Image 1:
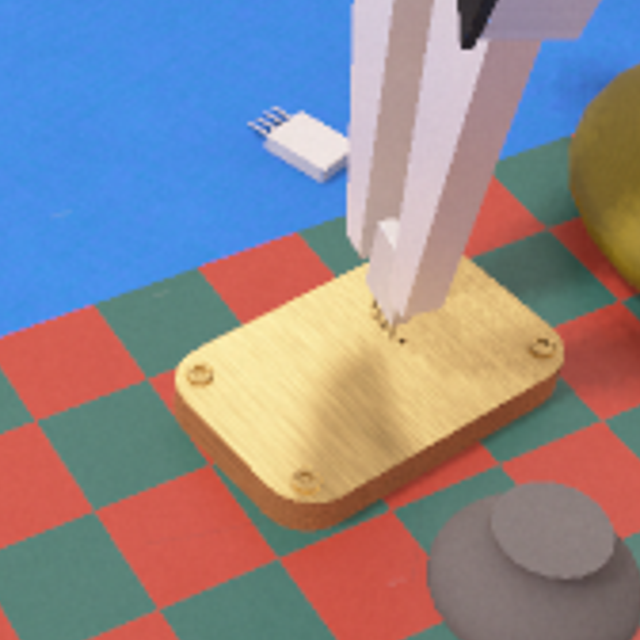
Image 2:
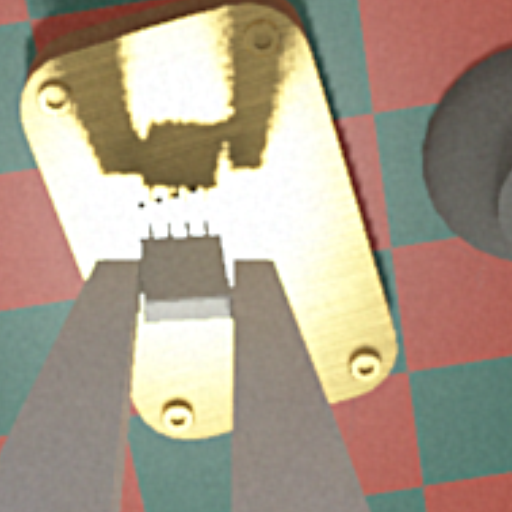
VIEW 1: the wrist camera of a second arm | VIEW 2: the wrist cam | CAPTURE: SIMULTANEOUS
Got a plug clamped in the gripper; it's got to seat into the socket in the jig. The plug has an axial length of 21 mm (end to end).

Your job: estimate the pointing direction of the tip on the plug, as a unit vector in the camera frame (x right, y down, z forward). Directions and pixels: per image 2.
[-0.09, -0.39, 0.92]

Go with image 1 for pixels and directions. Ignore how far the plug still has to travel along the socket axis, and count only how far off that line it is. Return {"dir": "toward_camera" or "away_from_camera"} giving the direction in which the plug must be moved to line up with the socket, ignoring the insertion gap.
{"dir": "away_from_camera"}

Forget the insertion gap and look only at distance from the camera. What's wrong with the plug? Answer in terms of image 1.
Too close to the camera.

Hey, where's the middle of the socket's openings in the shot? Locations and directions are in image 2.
(167,197)

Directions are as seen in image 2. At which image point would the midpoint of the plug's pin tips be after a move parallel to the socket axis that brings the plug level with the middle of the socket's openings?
(177,212)

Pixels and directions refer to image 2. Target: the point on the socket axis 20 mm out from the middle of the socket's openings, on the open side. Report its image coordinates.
(167,275)

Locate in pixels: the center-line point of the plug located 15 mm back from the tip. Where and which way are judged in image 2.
(184,282)

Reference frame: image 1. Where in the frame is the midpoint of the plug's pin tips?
(381,324)

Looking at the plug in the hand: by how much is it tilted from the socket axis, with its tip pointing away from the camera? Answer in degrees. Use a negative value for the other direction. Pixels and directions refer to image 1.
+3

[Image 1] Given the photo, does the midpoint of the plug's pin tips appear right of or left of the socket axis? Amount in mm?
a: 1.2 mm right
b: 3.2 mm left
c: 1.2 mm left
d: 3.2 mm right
c

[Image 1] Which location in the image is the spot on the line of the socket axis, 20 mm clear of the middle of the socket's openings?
(403,247)

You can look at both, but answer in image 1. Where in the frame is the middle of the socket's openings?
(387,328)

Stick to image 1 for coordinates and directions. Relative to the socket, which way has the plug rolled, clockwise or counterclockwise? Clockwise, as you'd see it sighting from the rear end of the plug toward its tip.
Clockwise

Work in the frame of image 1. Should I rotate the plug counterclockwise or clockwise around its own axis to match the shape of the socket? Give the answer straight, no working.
Counterclockwise

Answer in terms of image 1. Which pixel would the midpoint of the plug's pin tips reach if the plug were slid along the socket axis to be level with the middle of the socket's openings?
(379,336)

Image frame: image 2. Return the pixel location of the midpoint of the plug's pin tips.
(177,223)
